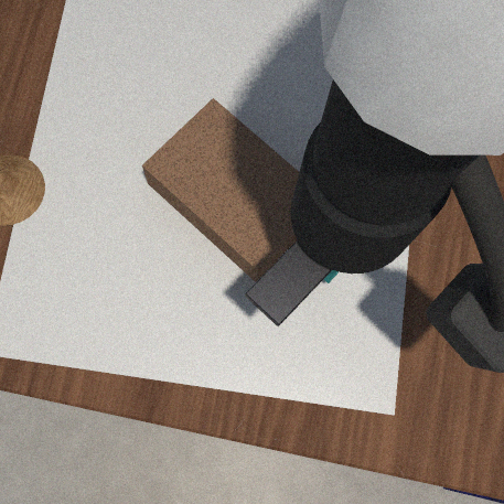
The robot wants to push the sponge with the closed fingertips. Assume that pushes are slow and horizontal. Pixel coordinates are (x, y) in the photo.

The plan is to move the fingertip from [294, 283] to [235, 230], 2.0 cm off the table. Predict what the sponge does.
It slides, and turns clockwise by about 15° (seen from above).
